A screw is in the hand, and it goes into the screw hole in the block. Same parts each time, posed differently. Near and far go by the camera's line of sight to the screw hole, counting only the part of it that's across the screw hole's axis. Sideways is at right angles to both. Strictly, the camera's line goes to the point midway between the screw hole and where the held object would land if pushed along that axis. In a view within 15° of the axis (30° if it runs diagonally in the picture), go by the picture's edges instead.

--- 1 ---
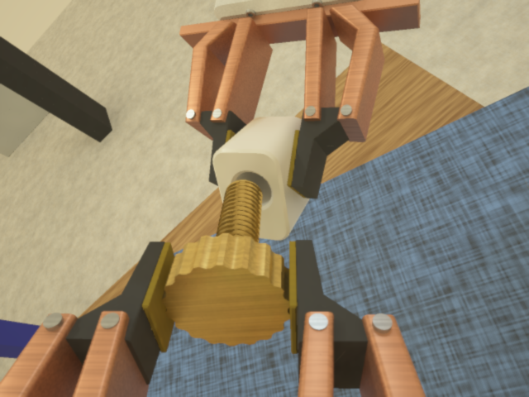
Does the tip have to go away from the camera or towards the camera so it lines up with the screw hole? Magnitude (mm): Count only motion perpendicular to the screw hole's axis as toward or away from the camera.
away, 0.7 mm
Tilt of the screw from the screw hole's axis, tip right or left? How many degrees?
left, 19 degrees
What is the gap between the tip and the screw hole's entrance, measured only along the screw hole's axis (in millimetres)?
5.5 mm

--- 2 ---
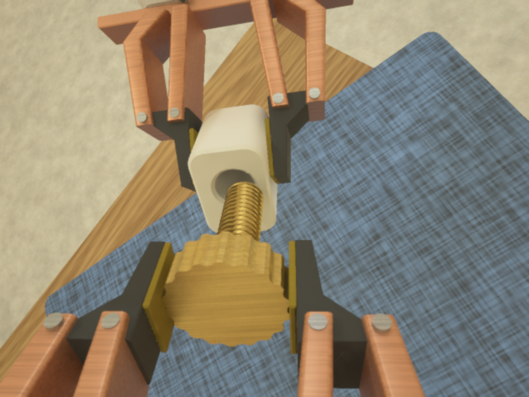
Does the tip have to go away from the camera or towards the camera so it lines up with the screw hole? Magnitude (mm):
towards, 2.1 mm
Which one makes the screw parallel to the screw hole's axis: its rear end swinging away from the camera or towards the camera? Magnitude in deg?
away, 1 degree
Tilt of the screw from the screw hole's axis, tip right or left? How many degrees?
right, 1 degree
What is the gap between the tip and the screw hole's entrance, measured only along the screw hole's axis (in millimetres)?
1.5 mm

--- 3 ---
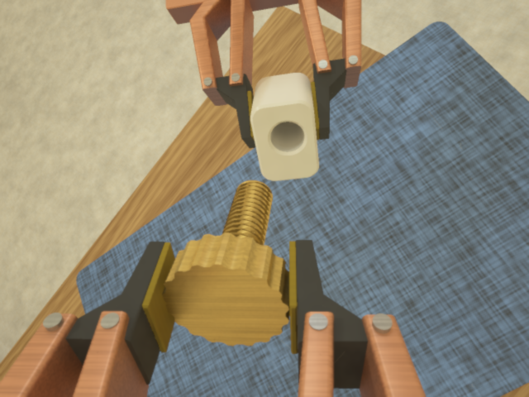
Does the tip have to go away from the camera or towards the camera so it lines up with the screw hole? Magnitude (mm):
towards, 1.9 mm
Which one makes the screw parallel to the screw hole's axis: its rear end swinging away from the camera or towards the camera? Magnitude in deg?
0 degrees
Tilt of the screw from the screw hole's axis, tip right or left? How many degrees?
right, 5 degrees
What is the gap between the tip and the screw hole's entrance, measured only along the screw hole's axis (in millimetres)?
46.0 mm

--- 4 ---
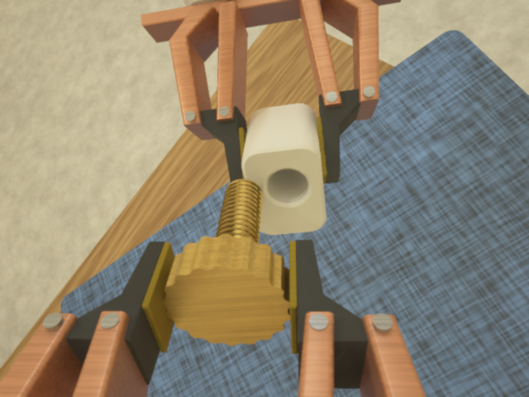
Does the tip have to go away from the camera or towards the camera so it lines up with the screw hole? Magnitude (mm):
towards, 3.7 mm
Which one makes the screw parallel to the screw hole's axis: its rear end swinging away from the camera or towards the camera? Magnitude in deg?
towards, 1 degree
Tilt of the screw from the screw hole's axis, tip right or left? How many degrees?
0 degrees
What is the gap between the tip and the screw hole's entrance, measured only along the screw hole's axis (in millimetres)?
0.7 mm

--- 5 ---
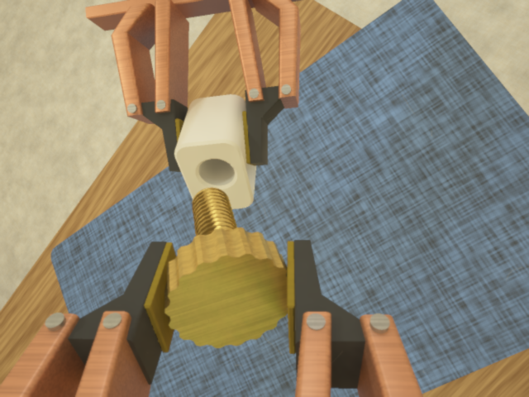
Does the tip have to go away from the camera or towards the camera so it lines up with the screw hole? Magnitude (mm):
away, 7.0 mm
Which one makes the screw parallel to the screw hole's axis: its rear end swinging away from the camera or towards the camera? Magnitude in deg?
away, 17 degrees
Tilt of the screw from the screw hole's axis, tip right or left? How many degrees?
left, 12 degrees
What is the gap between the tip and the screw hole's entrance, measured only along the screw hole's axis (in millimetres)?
25.1 mm

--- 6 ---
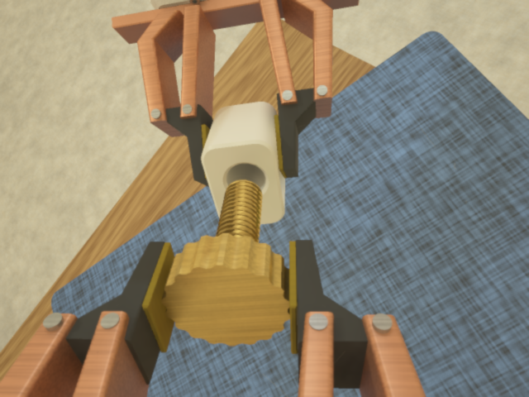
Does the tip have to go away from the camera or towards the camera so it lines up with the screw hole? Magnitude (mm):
0.0 mm
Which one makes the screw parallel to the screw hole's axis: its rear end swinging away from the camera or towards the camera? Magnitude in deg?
0 degrees
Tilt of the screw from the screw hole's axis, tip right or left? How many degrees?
0 degrees
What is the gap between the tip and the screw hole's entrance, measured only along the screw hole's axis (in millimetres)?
9.1 mm

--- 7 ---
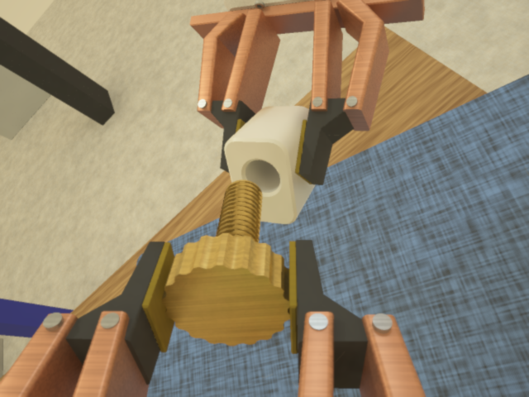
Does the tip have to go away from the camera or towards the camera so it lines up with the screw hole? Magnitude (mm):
away, 2.0 mm
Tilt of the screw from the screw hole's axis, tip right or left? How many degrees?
left, 18 degrees
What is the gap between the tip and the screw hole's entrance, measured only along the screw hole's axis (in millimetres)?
17.5 mm
